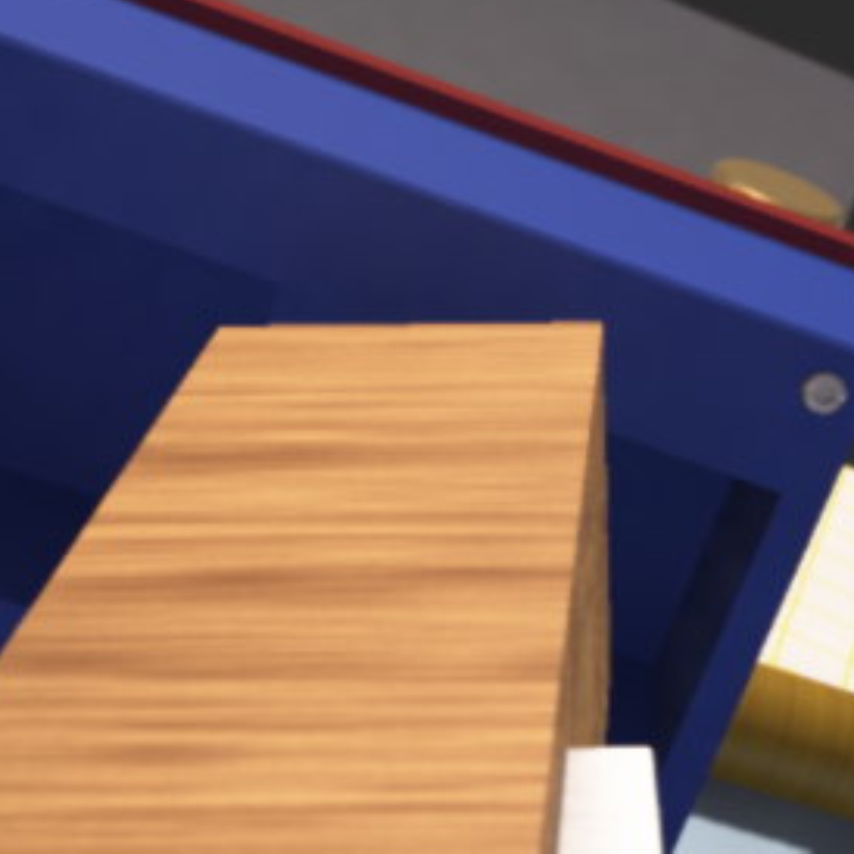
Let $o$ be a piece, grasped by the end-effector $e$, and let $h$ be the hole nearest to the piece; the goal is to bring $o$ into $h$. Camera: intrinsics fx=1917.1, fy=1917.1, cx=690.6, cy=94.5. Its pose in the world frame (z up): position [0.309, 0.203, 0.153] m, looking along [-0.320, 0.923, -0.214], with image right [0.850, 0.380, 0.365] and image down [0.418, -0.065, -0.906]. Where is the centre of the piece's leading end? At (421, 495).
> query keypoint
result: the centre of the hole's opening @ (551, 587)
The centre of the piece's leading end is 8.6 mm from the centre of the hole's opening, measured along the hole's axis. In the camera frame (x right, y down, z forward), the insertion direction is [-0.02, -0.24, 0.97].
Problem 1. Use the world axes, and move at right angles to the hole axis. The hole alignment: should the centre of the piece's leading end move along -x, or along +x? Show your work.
Move right ≈ 15.0 mm, along [0.89, 0.42, 0.18]
Move to the far side ≈ 12.2 mm, along [0.16, 0.08, -0.98]
x: 15.0 × 0.89 + 12.2 × 0.16 = 15.3 mm
Final answer: +x

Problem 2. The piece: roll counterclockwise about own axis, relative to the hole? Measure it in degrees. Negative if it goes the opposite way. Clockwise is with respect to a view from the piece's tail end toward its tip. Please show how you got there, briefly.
Across its tip, its midline runs from (247, 497) to (594, 493)
Matched to the hole, that would run from (256, 437) to (583, 553)
So it's rolled about 22° counterclockwise
Final answer: +22

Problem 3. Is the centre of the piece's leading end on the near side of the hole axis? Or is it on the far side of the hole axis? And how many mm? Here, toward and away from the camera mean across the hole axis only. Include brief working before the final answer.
Tip at (421, 495), hole at (551, 587)
Gap along the axis ≈ 8.6 mm
Pushed straight in, it lands at (431, 459)
Its miss has a component of 106.1 px to the near side
Scale that way ≈ 8.68 px/mm
Offset = 106.1 / 8.68 = 12.2 mm
Final answer: 12.2 mm to the near side

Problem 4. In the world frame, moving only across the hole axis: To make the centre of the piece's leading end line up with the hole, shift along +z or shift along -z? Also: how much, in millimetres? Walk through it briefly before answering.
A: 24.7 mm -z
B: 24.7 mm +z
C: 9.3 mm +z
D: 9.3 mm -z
Move right ≈ 15.0 mm, along [0.89, 0.42, 0.18]
Move to the far side ≈ 12.2 mm, along [0.16, 0.08, -0.98]
z: 15.0 × 0.18 + 12.2 × -0.98 = -9.3 mm
Final answer: D

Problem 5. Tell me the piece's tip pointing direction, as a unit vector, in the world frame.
[-0.41, 0.91, 0.00]

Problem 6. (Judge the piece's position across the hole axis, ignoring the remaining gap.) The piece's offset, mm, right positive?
-15.0 mm

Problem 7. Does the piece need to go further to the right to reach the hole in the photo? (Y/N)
Y

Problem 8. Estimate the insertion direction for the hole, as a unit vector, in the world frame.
[-0.42, 0.91, 0.00]

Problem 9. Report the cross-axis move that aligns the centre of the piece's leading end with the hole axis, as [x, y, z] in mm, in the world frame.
[15.3, 7.2, -9.3]

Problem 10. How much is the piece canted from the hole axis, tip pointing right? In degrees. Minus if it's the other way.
+1

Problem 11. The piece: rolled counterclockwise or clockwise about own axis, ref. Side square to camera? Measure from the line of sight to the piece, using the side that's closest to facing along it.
counterclockwise

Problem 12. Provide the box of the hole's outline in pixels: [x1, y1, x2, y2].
[325, 373, 782, 790]

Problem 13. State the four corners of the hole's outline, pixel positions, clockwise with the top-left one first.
(443, 373), (782, 493), (653, 790), (325, 680)

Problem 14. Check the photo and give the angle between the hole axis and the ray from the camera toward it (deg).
28

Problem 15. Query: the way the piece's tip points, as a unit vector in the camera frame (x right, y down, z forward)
[0.00, -0.23, 0.97]

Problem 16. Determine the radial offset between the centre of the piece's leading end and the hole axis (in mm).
19.3

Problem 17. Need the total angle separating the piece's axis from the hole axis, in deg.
1
